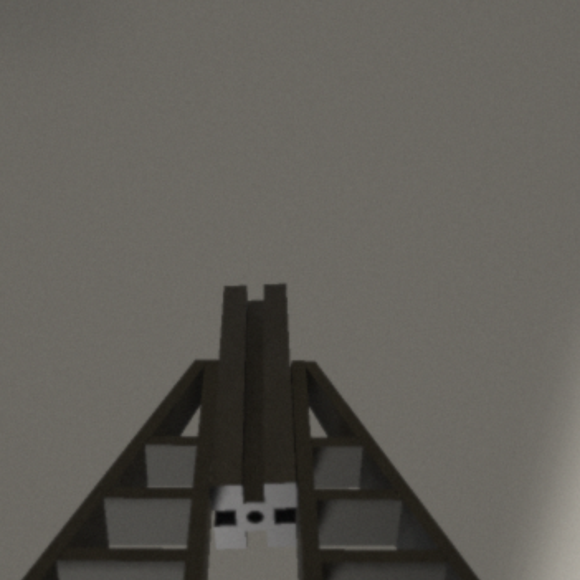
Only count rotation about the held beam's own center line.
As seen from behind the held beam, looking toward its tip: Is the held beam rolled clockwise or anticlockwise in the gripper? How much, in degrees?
3.6° anticlockwise

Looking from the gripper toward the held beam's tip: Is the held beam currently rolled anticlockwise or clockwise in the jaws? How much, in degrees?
3.6° anticlockwise

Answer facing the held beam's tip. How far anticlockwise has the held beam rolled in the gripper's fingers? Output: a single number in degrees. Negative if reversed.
-3.6
